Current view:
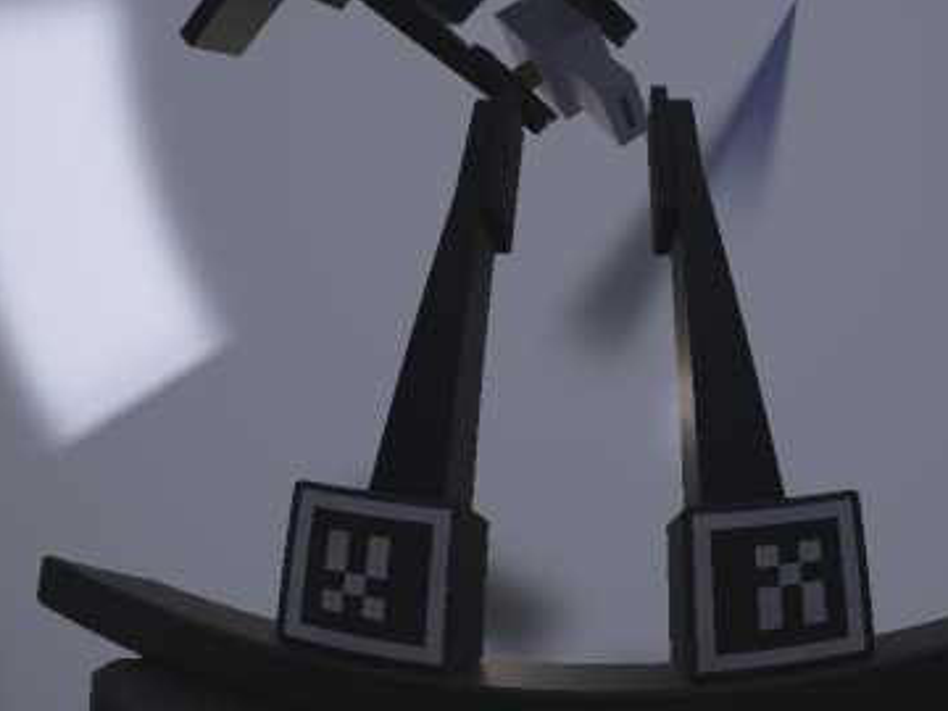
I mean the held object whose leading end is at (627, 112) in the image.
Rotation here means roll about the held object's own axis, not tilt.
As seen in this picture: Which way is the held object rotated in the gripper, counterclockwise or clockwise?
Clockwise

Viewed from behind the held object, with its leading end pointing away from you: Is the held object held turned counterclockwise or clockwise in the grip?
Counterclockwise
